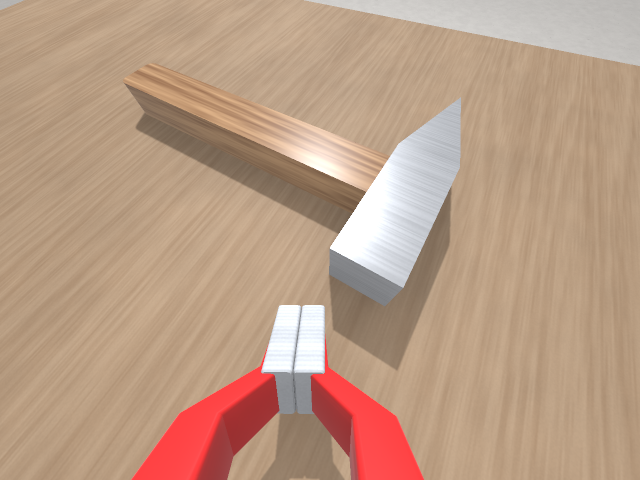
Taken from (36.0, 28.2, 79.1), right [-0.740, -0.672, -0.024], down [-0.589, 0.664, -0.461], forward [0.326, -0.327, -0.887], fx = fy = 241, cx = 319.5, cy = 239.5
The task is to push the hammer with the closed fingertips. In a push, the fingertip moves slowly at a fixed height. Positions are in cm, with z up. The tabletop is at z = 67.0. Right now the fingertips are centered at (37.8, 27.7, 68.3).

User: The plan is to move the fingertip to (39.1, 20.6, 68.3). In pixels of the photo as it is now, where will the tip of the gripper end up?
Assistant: (375, 204)

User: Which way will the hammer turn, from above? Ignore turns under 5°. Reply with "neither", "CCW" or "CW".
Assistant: neither

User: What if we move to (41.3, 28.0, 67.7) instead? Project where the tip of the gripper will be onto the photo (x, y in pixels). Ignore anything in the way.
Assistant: (247, 279)

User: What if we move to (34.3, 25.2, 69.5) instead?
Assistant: (413, 331)

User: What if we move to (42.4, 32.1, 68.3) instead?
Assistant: (153, 326)

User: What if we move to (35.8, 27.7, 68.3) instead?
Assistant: (337, 358)

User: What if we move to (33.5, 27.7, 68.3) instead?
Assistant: (385, 405)
